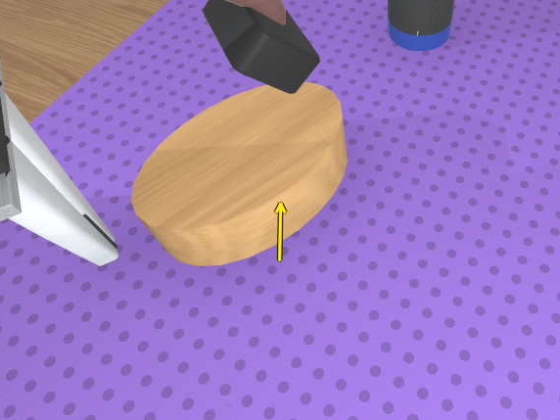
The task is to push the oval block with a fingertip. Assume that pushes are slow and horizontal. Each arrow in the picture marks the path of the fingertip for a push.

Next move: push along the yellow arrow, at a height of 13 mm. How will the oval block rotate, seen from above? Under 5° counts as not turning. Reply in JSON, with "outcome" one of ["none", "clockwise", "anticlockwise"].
{"outcome": "anticlockwise"}

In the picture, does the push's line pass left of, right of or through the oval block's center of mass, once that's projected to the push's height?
Right of it

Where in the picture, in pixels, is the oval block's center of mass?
(252, 169)

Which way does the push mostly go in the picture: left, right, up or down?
up

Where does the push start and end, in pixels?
From (279, 259) to (280, 203)
